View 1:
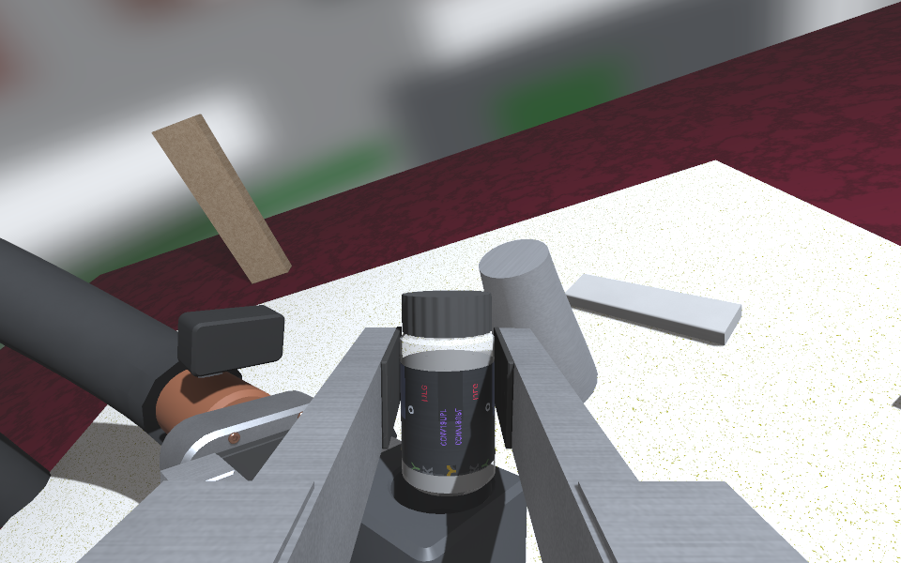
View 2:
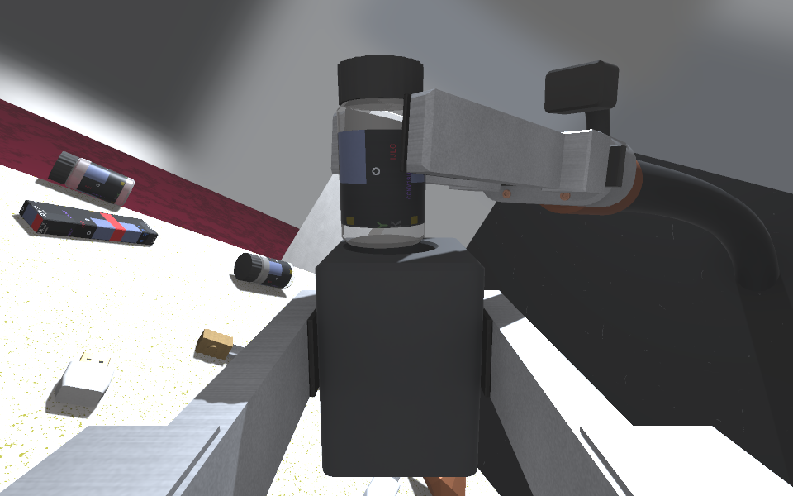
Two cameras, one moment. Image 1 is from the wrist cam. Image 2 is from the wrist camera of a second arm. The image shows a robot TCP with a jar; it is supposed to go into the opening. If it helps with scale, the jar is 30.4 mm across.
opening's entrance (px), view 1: [441, 481]
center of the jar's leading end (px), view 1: [448, 474]
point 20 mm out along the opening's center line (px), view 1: [441, 420]
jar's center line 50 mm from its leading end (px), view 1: [446, 322]
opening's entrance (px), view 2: [390, 245]
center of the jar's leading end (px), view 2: [383, 240]
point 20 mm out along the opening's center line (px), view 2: [390, 190]
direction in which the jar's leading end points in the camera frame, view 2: [0.01, 0.98, 0.20]
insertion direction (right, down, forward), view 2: [0.00, 0.99, 0.16]
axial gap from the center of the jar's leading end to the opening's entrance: 1.5 mm
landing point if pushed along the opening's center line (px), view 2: [383, 244]
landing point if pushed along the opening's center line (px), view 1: [448, 478]
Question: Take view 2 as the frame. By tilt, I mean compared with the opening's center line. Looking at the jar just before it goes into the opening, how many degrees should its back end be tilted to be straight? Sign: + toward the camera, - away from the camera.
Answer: -2°
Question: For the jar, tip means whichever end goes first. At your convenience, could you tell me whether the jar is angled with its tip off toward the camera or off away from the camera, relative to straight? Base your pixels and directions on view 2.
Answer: Away
